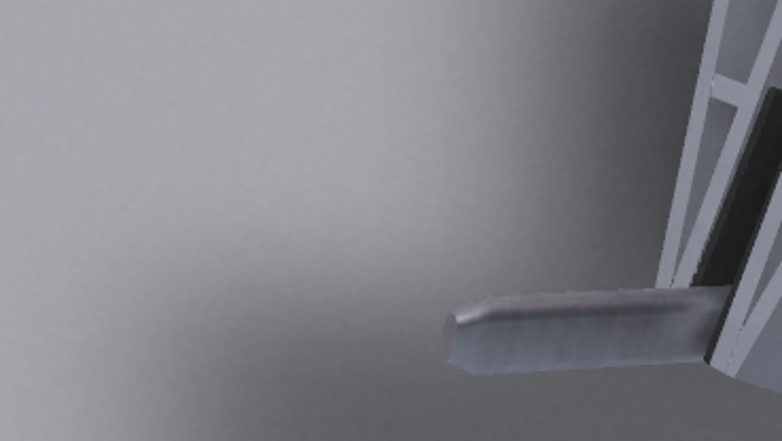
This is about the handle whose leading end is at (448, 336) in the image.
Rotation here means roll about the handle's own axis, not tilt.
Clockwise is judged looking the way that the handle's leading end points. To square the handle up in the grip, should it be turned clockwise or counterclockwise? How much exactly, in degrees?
11 degrees clockwise
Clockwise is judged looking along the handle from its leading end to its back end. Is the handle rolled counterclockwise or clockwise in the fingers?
clockwise
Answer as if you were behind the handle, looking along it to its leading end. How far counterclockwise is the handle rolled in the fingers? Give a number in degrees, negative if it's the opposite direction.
11
